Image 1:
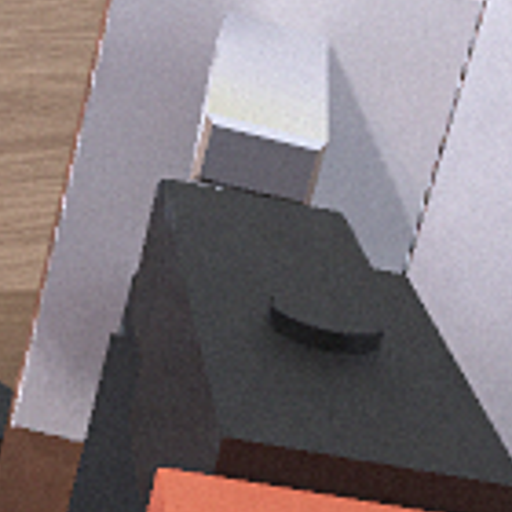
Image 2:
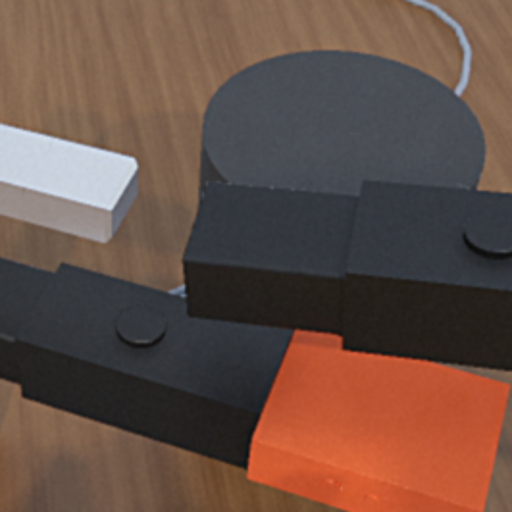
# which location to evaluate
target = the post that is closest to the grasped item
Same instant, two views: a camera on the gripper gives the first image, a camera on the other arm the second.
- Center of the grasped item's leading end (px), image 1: [238, 260]
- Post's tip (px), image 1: [258, 163]
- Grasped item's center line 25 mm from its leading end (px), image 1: [269, 351]
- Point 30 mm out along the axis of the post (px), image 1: [247, 277]
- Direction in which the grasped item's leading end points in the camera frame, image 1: [-0.14, -0.26, 0.95]
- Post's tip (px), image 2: [124, 201]
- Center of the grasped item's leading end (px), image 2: [197, 248]
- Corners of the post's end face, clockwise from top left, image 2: [137, 167], [137, 194], [112, 237], [111, 210]
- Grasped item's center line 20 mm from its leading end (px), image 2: [326, 262]
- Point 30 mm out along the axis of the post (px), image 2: [313, 251]
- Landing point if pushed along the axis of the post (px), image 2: [124, 228]
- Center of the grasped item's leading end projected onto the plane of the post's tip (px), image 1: [243, 215]

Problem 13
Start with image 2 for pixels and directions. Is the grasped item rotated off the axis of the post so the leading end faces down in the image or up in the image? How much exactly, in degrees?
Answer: 9° down

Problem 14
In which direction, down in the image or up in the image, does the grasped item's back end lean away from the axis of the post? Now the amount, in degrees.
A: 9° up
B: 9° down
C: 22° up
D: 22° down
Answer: A

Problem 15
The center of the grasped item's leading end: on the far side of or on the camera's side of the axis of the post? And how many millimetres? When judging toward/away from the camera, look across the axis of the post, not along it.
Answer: 4.0 mm to the far side

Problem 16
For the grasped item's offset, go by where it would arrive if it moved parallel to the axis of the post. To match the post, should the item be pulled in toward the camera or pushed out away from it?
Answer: Pulled in
